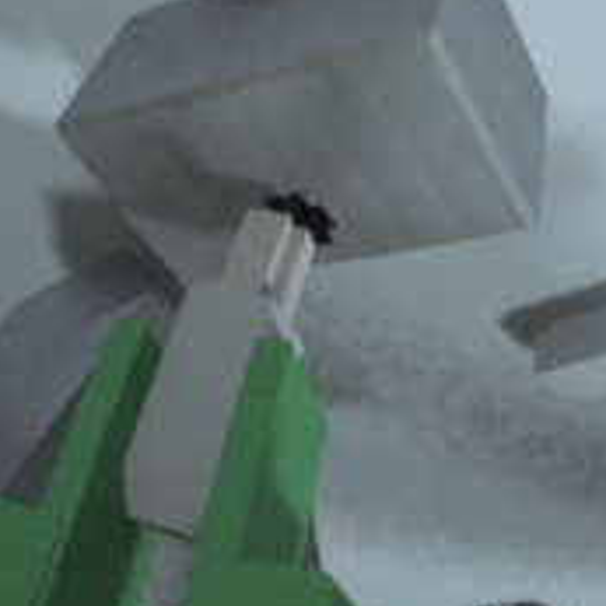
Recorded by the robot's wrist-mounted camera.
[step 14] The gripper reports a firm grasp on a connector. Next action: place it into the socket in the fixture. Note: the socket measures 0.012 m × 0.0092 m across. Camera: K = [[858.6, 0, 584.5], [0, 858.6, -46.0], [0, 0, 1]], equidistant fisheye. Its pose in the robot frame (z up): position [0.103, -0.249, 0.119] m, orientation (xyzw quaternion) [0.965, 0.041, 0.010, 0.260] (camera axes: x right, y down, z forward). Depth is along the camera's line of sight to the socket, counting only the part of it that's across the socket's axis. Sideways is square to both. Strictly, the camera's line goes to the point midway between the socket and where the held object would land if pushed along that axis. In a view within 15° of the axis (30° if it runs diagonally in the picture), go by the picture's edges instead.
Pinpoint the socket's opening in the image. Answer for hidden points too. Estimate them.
x=299, y=221
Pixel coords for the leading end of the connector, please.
x=278, y=232
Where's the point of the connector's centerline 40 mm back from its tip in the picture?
x=197, y=472
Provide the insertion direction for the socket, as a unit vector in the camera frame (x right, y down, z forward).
[0.00, -0.50, 0.86]
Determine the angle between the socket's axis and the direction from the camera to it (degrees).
51°
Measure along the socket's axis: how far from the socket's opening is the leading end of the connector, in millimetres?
3.3 mm
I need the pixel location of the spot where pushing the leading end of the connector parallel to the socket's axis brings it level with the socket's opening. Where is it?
x=284, y=216
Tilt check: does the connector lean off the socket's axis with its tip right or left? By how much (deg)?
right, 1°
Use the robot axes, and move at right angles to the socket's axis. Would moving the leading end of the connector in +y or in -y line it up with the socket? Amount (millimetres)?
-y, 0.7 mm
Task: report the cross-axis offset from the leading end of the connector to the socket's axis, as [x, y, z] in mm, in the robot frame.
[2.4, -0.7, 0.0]
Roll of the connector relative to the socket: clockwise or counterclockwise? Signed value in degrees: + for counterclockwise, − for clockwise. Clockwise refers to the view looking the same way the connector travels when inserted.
-18
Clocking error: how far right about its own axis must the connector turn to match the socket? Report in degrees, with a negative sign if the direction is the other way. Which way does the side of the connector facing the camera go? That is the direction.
-18
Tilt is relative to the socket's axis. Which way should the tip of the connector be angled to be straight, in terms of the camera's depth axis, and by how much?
Away from the camera, 9°
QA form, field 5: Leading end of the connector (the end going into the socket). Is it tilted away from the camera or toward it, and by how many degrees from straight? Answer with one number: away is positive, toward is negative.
-9°
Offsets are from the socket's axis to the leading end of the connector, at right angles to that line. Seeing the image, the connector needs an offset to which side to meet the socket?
The right
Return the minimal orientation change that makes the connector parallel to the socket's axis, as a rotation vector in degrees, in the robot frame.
[-8, 4, 0]
